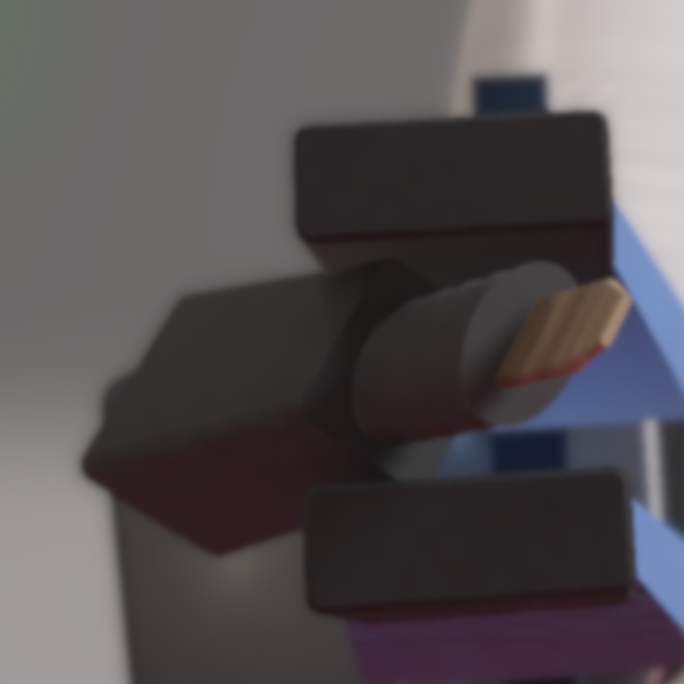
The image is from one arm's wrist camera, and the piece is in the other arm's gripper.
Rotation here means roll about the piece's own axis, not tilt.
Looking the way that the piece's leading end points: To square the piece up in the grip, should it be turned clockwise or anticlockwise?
Clockwise
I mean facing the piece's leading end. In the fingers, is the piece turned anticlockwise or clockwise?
Clockwise
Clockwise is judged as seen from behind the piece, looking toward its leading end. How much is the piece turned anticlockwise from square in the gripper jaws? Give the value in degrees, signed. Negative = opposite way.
31.4
